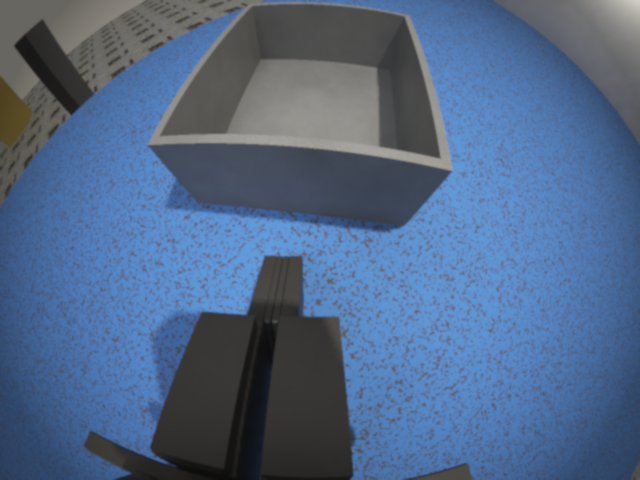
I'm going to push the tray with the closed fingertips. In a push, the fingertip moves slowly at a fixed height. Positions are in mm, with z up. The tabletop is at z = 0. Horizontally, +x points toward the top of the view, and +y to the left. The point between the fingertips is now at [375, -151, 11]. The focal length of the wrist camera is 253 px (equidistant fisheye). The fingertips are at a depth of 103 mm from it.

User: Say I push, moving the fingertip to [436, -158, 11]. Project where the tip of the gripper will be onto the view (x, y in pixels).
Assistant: [303, 157]

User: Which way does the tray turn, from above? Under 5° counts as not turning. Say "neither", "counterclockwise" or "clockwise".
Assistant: neither

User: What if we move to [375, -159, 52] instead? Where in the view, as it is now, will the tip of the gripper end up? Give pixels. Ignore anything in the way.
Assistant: [297, 256]

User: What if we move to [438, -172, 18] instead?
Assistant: [333, 144]

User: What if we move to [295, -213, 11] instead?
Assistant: [424, 446]
